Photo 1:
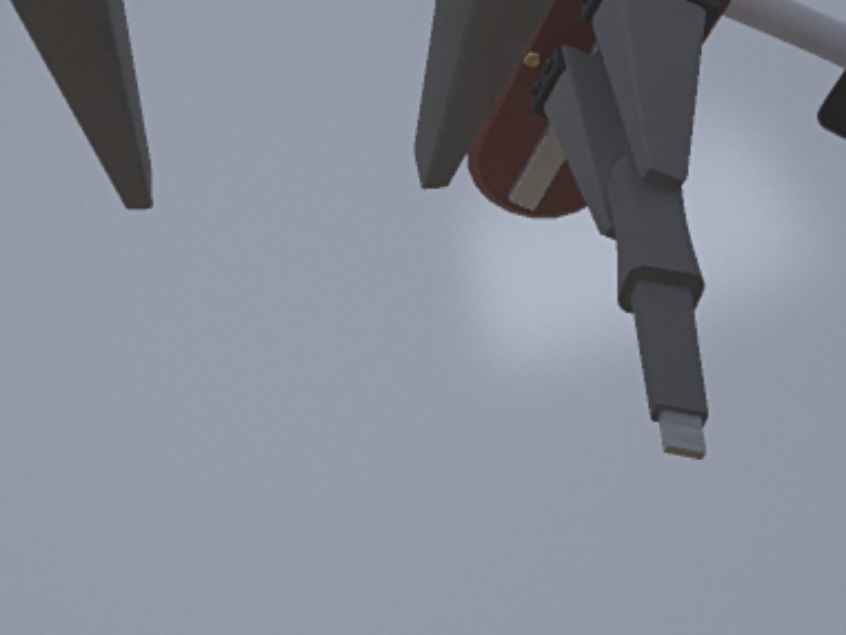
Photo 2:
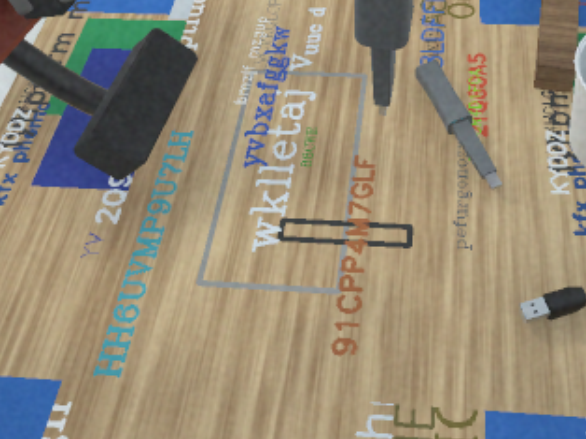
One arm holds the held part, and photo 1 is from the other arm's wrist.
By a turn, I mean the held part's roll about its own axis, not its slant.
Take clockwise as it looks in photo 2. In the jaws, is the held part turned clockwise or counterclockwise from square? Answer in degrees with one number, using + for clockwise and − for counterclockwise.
14
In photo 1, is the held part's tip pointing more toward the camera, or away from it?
Toward
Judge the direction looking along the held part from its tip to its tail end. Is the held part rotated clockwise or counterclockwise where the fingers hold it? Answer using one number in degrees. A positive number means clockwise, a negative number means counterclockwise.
-14
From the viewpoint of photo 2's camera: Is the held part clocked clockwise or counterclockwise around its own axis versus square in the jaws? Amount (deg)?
14 degrees clockwise
